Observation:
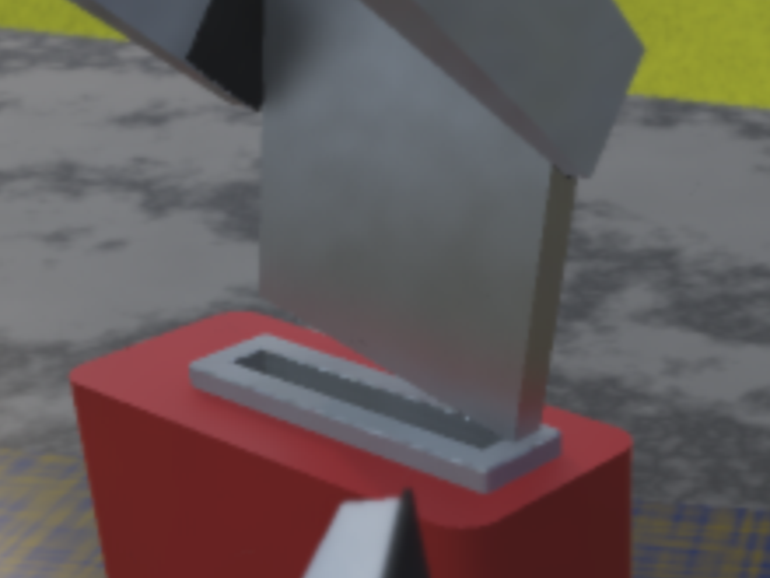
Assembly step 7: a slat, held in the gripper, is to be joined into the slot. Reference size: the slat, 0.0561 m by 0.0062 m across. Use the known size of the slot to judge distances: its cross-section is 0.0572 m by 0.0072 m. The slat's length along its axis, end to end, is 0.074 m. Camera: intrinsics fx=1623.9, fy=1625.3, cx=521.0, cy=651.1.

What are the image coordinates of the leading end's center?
[393, 360]
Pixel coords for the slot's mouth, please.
[364, 395]
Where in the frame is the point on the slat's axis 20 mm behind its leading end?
[402, 243]
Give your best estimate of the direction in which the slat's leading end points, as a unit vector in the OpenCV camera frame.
[-0.12, 0.76, 0.63]
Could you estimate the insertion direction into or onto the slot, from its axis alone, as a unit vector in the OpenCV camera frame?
[0.03, 0.85, 0.53]
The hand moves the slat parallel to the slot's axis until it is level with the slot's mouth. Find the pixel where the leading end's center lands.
[395, 394]
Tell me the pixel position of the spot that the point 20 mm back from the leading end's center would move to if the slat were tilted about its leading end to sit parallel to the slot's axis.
[384, 235]
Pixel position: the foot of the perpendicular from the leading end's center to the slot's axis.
[361, 361]
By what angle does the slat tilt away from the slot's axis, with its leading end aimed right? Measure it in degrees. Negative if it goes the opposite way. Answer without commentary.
-8
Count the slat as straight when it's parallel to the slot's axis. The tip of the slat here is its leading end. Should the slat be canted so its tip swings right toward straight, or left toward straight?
Right
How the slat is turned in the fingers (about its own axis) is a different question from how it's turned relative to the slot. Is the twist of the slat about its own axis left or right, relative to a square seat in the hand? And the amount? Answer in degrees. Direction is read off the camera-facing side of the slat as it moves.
0 degrees
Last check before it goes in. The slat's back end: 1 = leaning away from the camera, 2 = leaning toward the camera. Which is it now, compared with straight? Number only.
2
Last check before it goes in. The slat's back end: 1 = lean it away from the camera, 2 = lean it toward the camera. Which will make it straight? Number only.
1
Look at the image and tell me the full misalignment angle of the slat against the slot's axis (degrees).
11 degrees
